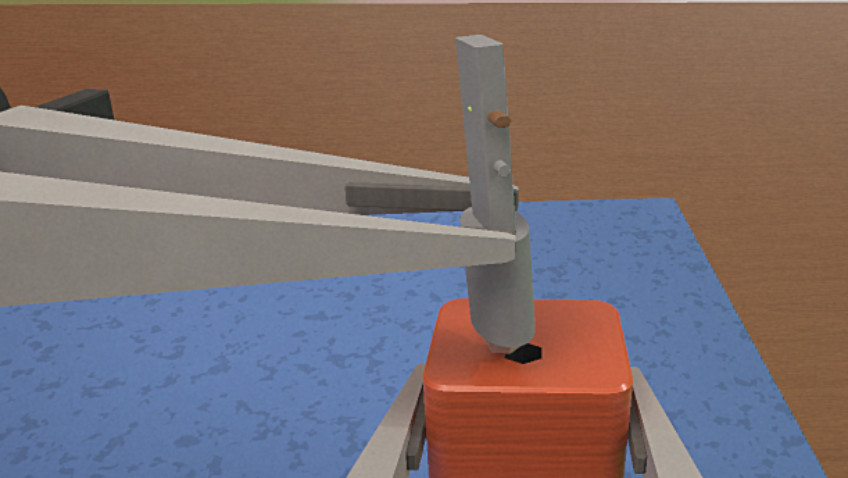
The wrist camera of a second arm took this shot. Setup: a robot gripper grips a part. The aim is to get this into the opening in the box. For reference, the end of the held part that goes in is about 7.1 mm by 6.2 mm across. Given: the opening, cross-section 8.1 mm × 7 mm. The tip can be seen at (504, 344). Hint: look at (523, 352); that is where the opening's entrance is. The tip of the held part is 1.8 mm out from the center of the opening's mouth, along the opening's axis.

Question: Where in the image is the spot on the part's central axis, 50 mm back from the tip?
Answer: (480, 69)
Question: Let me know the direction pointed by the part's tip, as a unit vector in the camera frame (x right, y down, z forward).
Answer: [0.05, 0.89, 0.45]
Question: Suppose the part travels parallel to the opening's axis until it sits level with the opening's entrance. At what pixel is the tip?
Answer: (504, 353)
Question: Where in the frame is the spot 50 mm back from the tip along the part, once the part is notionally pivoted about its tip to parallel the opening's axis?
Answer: (504, 67)
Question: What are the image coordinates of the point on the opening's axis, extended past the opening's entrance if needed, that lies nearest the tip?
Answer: (523, 344)
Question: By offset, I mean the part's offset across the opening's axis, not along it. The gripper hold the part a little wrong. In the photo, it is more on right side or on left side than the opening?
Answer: Left side
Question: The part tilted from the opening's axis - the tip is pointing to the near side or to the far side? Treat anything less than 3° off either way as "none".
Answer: none
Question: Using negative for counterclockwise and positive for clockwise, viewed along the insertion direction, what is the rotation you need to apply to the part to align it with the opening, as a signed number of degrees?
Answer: +21°
